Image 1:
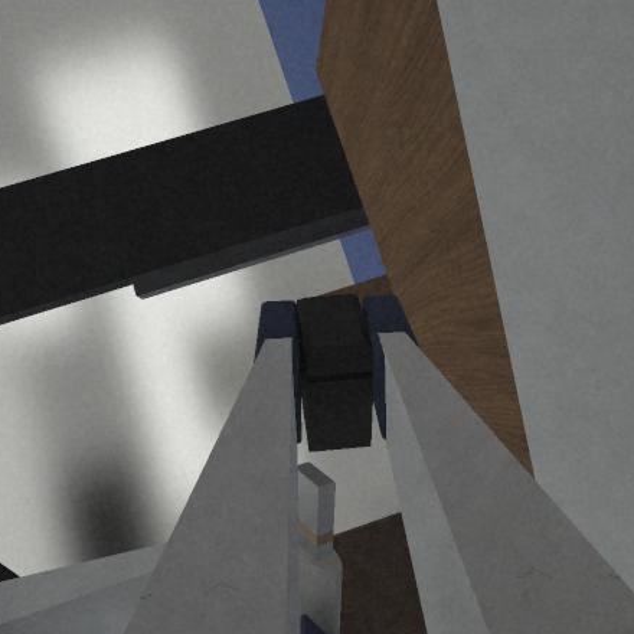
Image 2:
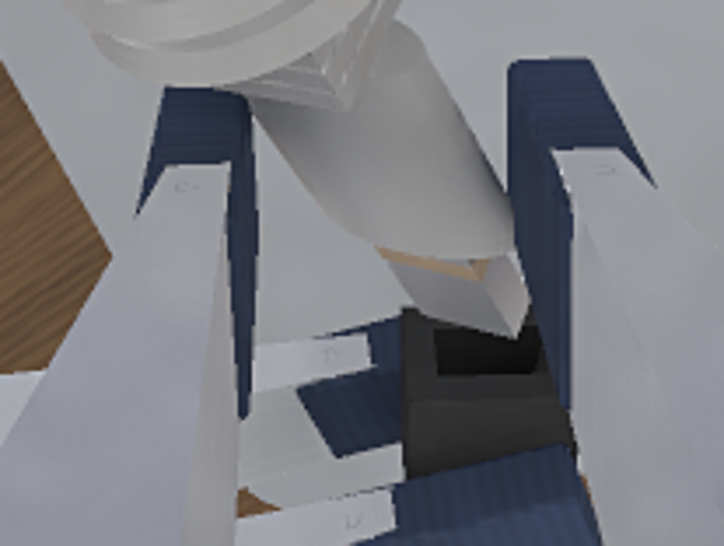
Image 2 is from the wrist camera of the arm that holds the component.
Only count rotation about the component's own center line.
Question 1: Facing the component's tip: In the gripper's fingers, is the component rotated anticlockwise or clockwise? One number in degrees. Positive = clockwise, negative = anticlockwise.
-27
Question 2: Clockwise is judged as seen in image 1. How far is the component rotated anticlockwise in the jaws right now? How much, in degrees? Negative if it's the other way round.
27
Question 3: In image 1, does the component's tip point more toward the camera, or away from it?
toward
